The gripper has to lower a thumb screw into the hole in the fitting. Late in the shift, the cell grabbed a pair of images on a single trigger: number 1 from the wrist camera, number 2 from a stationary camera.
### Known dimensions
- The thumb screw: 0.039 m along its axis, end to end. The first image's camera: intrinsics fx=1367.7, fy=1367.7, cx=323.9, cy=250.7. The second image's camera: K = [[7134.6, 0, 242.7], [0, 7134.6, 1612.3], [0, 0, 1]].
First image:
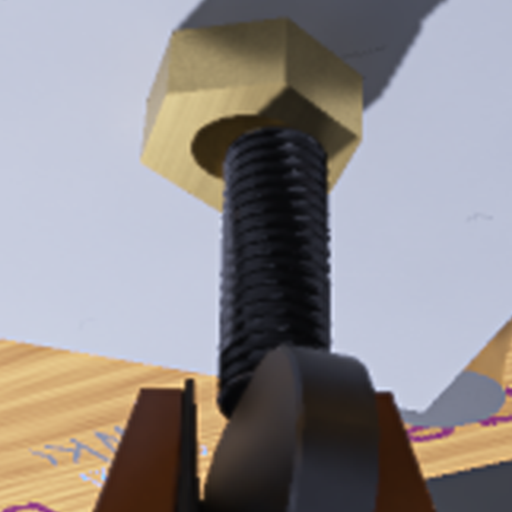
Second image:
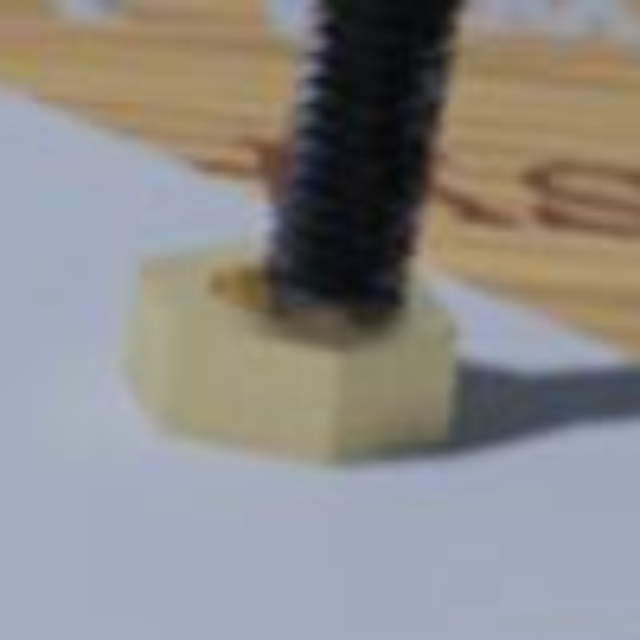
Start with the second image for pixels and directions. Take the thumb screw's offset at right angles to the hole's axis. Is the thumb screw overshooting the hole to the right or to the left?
right
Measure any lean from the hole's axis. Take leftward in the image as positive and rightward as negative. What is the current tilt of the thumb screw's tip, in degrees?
4°
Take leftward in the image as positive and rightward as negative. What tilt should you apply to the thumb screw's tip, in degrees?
-4°
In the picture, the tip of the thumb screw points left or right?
left
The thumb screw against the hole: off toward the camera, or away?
toward the camera
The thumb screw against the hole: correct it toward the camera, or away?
away
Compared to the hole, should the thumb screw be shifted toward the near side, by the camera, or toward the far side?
Toward the far side, 1 mm.
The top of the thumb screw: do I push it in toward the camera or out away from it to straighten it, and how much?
In toward the camera, 4 degrees
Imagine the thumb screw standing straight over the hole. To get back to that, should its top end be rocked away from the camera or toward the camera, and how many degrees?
Toward the camera, 4 degrees.
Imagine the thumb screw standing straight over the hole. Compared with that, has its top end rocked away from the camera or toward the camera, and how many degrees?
Away from the camera, 4 degrees.
